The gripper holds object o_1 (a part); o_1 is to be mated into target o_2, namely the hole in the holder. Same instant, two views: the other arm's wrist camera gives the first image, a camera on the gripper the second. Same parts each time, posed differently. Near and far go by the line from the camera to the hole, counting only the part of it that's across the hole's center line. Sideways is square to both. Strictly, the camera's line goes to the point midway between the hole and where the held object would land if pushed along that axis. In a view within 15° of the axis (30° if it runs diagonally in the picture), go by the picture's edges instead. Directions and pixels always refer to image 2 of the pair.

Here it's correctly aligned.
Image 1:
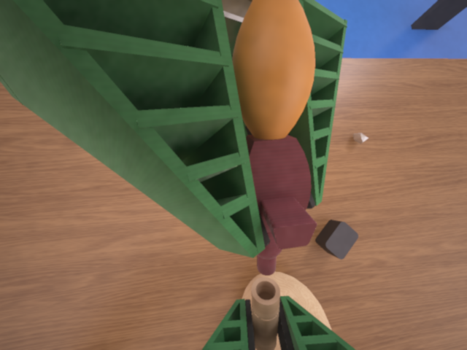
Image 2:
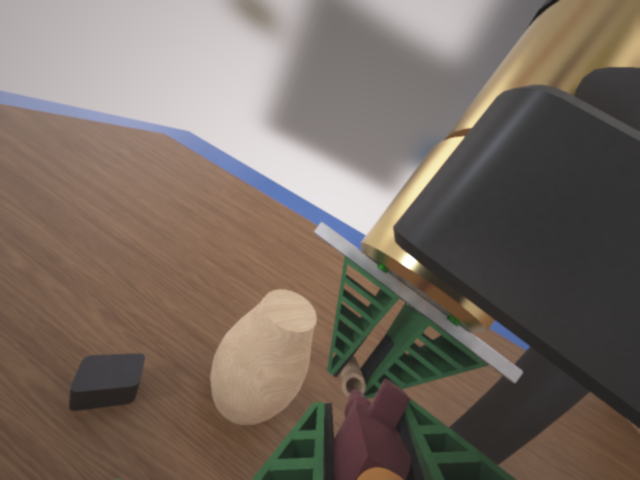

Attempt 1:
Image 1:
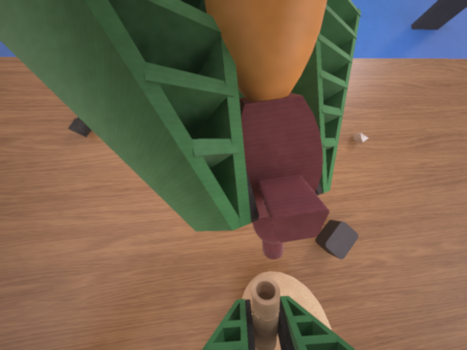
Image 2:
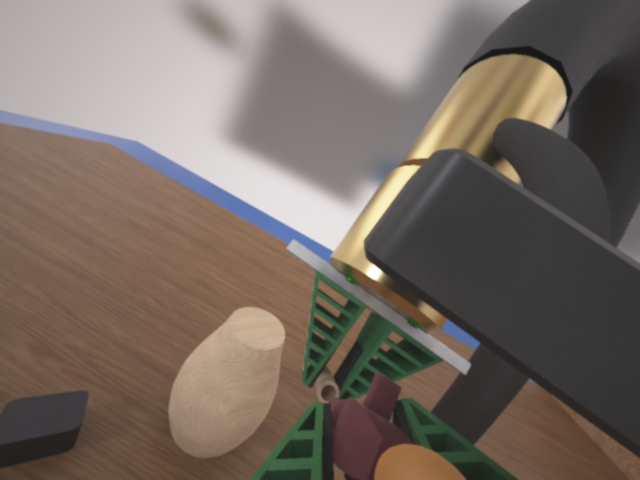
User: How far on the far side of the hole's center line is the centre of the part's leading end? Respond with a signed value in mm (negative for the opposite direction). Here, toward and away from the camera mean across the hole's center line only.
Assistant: -1.9

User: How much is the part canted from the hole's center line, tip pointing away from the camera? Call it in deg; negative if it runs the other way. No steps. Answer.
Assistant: 0

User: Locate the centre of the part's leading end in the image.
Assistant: (334, 405)

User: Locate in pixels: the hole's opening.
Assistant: (328, 393)

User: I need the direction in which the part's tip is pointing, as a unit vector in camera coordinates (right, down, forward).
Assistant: [-0.27, 0.29, 0.92]

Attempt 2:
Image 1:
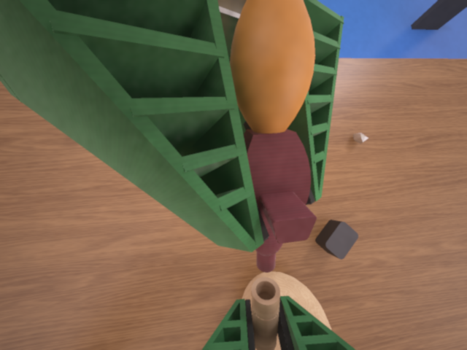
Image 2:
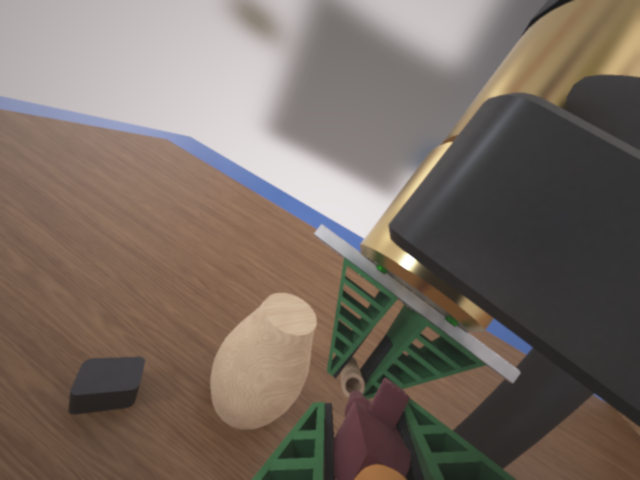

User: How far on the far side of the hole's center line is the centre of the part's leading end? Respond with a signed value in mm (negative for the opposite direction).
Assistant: 0.2

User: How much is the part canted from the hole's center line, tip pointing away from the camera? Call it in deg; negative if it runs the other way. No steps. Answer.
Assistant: 0

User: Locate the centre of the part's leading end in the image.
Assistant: (356, 398)

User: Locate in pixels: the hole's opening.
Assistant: (353, 386)

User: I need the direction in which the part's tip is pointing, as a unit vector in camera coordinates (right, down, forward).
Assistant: [0.02, 0.19, 0.98]

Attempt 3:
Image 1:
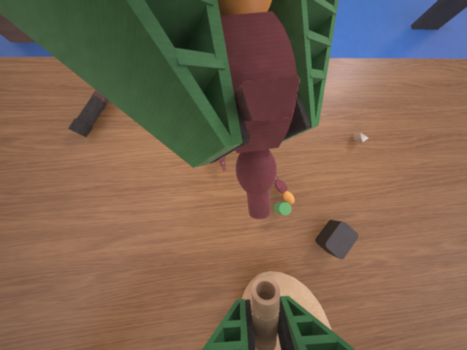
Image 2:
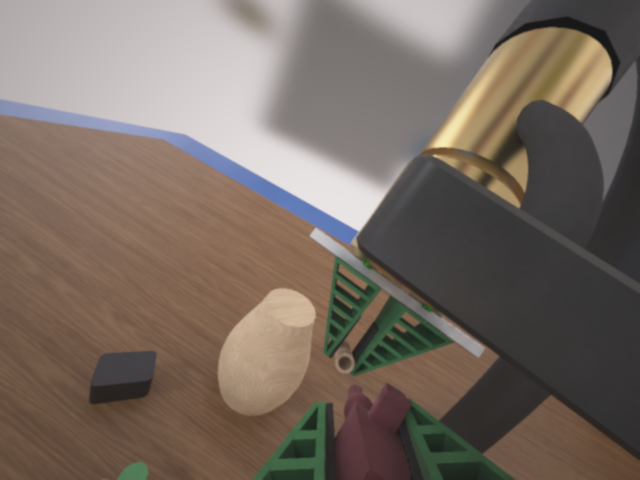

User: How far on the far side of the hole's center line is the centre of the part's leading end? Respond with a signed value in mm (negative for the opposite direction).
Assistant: 1.2

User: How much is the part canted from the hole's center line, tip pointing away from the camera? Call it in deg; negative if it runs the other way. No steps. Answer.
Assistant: -6

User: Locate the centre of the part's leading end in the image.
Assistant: (355, 392)

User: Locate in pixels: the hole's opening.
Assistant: (344, 363)

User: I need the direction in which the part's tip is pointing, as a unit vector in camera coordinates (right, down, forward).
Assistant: [0.00, 0.08, 1.00]

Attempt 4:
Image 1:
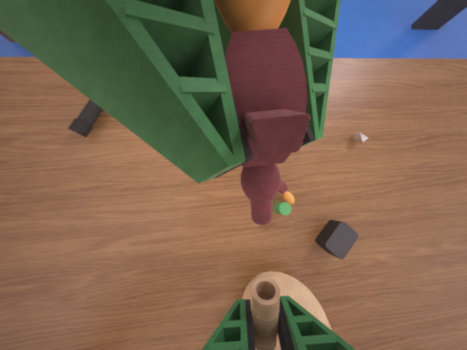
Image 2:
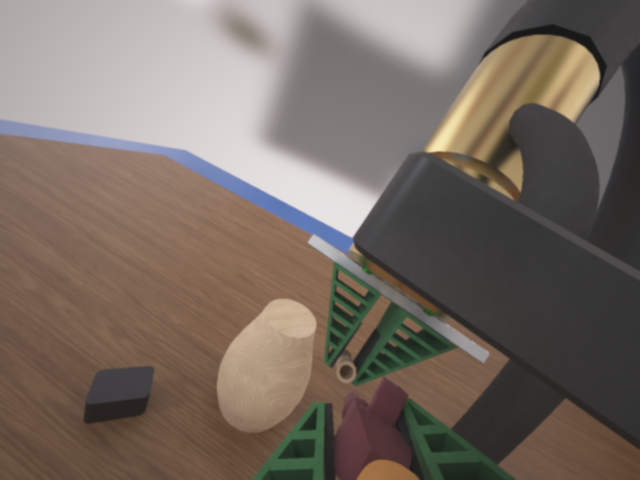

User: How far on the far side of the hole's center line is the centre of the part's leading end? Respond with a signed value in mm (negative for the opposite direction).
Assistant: 1.6

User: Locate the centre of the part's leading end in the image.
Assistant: (352, 400)

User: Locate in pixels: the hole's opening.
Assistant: (346, 372)

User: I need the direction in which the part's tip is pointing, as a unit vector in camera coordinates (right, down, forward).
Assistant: [-0.04, 0.22, 0.97]

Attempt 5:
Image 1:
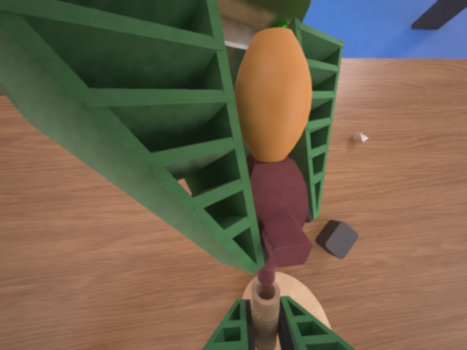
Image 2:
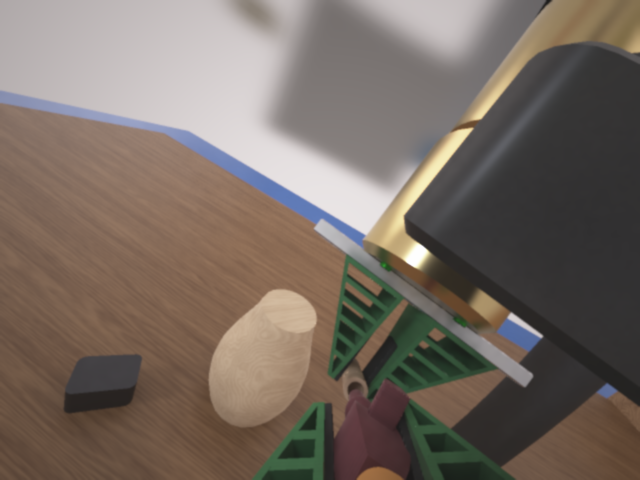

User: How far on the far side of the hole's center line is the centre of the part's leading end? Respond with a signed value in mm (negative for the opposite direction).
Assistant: 0.2

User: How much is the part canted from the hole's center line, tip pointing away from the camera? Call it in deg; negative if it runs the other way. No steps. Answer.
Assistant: 0

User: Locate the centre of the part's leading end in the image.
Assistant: (356, 397)

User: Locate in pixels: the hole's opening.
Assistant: (355, 390)

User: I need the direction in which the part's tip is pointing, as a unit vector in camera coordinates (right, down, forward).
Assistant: [0.02, 0.18, 0.98]
